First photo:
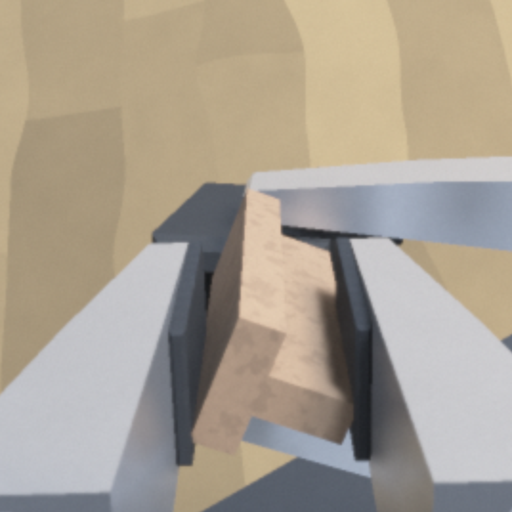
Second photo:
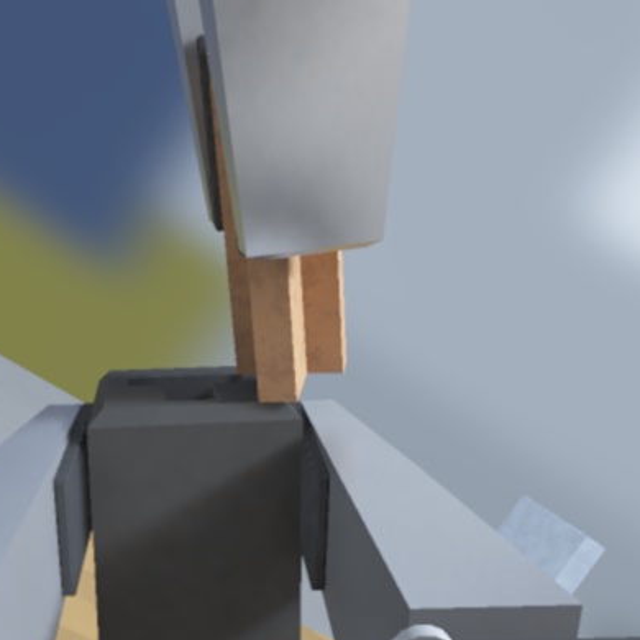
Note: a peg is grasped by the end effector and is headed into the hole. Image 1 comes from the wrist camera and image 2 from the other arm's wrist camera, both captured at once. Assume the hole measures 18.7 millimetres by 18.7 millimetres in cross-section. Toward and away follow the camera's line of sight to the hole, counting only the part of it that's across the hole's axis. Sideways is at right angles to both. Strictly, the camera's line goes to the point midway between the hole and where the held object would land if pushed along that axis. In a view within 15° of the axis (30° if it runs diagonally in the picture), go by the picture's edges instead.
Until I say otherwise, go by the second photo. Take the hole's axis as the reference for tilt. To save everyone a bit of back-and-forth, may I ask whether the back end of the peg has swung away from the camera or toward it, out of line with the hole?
Toward
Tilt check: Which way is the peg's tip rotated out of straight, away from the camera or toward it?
The tip is rotated 8° away from the camera.
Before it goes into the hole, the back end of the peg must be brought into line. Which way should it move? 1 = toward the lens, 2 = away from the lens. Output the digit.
2
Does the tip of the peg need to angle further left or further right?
Further left
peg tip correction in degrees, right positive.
-4
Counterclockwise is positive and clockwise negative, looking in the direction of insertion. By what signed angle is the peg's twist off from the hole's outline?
-20°
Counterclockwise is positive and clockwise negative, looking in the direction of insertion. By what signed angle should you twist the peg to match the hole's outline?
+20°
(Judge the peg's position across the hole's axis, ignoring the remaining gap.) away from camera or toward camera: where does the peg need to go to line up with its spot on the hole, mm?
away from camera, 4 mm
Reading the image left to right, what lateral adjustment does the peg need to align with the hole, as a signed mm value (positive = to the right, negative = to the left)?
-15 mm
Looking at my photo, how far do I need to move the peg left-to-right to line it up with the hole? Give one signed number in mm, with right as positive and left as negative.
-15 mm
